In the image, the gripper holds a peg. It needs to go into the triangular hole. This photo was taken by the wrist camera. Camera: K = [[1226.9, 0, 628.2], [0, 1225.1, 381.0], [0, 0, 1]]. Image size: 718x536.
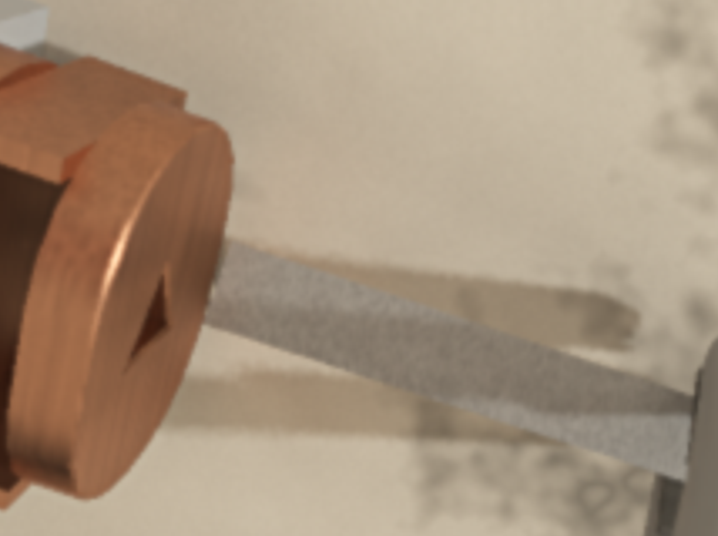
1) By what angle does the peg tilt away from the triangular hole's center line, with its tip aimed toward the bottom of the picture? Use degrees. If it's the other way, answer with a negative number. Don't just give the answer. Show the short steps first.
Tip at (221, 285)
50 mm back along its center line: (586, 405)
If it were straight, that would be at (584, 414)
The difference has a component of 9.2 px toward the top of the picture
At about 7.45 px/mm, that's 9.2 / 7.45 = 1.2 mm
Its tail end leans asin(1.2 / 50) = 1° that way, so its tip points toward the bottom of the picture
Answer: 1
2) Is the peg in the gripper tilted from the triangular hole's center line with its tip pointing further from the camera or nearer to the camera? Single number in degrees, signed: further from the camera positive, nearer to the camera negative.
-2
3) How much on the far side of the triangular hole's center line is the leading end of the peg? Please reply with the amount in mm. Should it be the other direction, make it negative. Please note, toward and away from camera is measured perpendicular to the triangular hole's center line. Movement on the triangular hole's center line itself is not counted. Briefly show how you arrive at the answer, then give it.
Tip at (221, 285), triangular hole at (155, 320)
Gap along the axis ≈ 6.3 mm
Pushed straight in, it lands at (174, 268)
Its miss has a component of 0.6 px nearer to the camera
Scale that way ≈ 2.23 px/mm
Offset = 0.6 / 2.23 = 0.3 mm
Answer: -0.3
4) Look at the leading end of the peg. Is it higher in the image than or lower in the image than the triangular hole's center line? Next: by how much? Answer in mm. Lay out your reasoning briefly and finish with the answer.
Tip at (221, 285), triangular hole at (155, 320)
Gap along the axis ≈ 6.3 mm
Pushed straight in, it lands at (174, 268)
Its miss has a component of 55.5 px toward the top of the picture
Scale that way ≈ 7.75 px/mm
Offset = 55.5 / 7.75 = 7.2 mm
Answer: higher, 7.2 mm
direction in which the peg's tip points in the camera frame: [-0.94, -0.32, -0.13]
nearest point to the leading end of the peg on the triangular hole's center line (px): (202, 336)
